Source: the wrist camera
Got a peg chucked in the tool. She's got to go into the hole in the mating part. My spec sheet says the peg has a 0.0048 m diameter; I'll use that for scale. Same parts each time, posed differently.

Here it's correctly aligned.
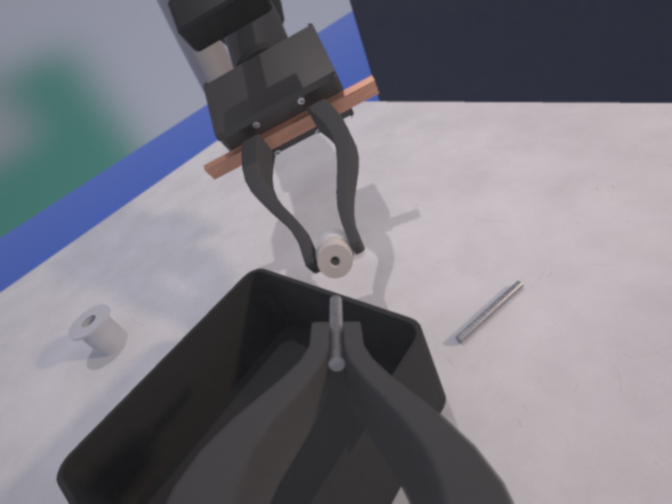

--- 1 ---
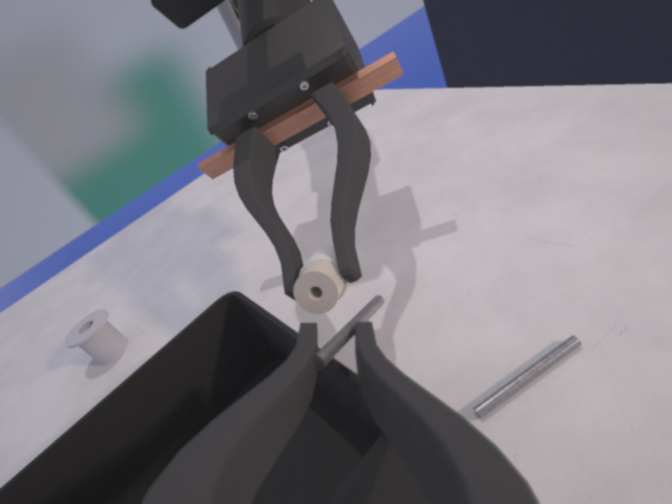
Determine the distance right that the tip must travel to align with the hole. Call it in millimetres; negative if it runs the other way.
-25.2

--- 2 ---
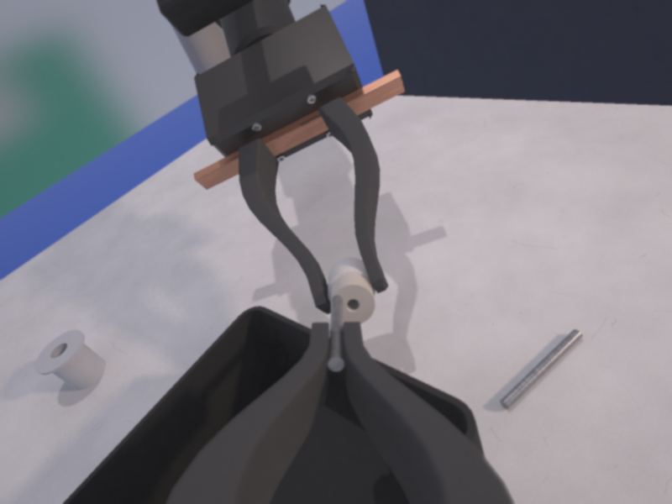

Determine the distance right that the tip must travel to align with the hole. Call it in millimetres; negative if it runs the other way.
6.5

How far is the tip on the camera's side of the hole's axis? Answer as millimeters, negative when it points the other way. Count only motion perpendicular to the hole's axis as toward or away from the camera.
6.2

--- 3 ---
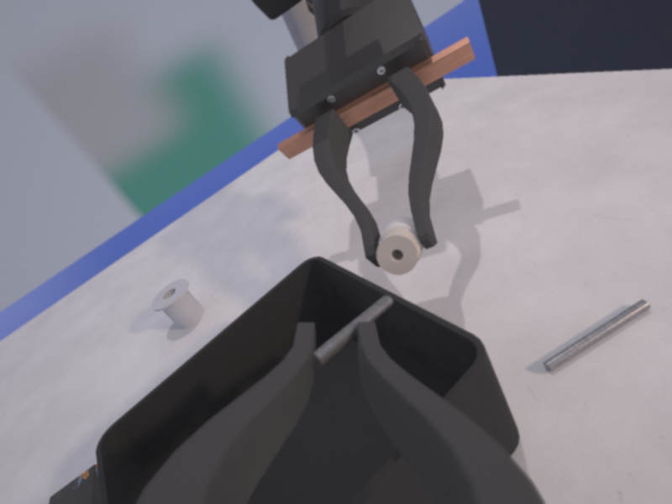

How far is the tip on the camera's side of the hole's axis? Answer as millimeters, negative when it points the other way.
-9.3

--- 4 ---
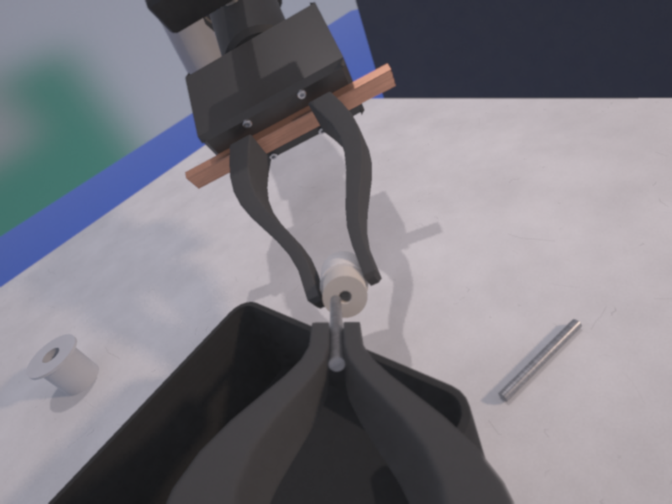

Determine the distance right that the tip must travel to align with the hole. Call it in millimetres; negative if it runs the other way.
4.0

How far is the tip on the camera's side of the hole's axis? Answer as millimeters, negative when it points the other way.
0.7

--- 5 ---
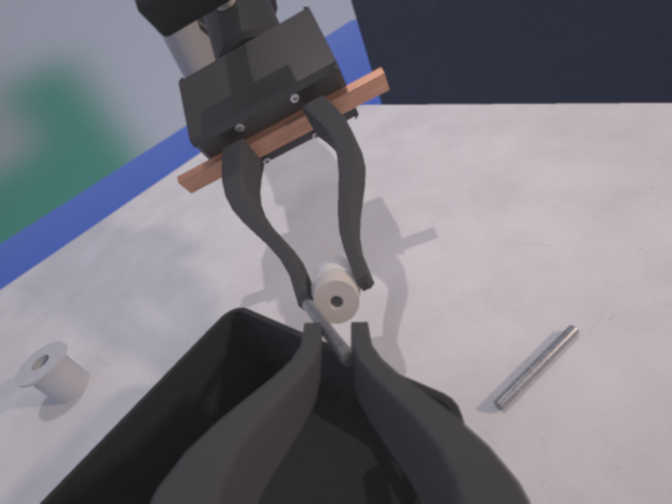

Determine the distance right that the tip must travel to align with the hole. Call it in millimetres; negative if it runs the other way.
11.6

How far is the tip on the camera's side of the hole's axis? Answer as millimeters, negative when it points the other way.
-1.0
